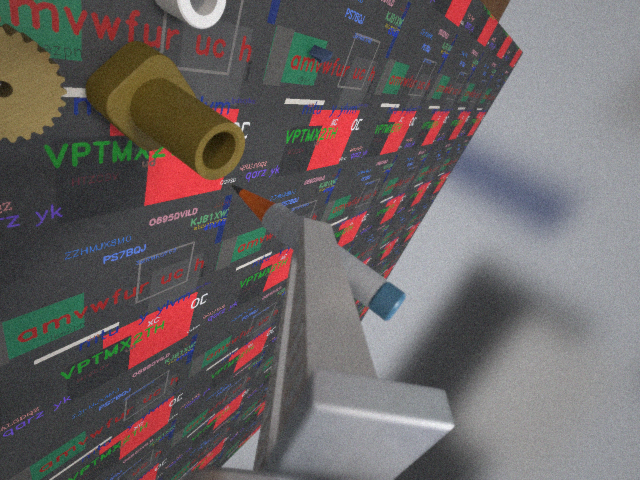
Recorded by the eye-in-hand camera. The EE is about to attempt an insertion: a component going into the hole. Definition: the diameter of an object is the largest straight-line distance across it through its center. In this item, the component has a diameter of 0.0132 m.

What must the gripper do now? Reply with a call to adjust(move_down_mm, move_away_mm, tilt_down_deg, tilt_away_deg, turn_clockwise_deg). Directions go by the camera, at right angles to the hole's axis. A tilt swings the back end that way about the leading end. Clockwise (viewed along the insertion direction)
adjust(-9.5, -5.1, 0, 0, 0)
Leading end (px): [232, 185]
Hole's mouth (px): [221, 152]
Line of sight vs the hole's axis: 50°
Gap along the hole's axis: 12 mm
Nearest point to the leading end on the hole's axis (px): [239, 165]
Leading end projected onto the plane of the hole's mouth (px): [215, 172]
